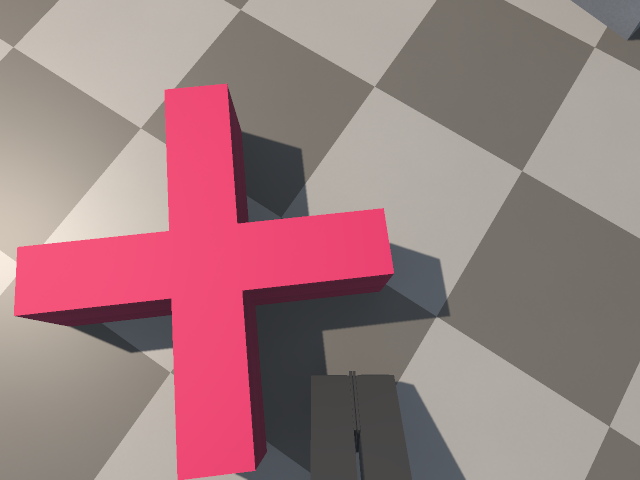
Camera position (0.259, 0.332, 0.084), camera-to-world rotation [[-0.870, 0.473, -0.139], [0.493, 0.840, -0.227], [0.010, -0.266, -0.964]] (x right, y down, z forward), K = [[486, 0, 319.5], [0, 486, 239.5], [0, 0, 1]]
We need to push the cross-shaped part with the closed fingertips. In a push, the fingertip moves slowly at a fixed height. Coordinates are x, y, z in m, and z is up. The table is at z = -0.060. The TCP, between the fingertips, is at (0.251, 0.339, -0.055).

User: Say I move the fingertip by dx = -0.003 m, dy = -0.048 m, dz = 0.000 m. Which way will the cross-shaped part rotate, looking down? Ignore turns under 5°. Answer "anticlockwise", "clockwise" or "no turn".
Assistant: anticlockwise
